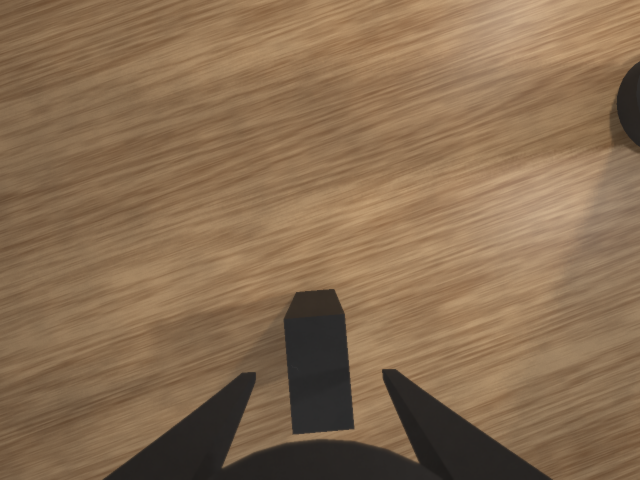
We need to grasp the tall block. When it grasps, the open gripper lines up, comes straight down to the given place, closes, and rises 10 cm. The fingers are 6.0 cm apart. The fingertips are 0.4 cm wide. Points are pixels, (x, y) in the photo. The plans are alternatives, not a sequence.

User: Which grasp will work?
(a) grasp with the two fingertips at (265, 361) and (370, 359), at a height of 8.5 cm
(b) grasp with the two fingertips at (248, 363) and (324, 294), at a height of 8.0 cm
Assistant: (a)

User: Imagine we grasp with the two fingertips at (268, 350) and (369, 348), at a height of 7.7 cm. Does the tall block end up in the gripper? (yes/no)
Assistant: yes

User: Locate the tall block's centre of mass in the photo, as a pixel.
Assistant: (318, 344)

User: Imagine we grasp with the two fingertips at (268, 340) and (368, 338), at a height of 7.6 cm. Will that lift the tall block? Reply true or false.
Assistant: true

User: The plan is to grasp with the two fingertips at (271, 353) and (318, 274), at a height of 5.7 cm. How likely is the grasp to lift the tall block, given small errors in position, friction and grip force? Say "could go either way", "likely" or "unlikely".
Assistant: unlikely

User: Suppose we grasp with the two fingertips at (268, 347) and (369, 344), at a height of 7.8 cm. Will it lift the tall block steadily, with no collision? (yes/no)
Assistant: yes

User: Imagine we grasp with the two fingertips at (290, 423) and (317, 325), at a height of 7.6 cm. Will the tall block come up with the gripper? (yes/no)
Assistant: no

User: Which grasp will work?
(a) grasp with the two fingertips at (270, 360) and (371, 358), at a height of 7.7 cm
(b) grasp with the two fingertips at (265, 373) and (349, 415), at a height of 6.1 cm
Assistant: (a)

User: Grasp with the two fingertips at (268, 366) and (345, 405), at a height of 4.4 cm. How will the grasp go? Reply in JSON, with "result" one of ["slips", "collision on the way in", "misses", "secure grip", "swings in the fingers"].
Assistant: {"result": "slips"}

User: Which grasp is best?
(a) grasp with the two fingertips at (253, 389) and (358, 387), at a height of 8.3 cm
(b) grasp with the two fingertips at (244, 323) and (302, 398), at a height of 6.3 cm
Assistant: (a)
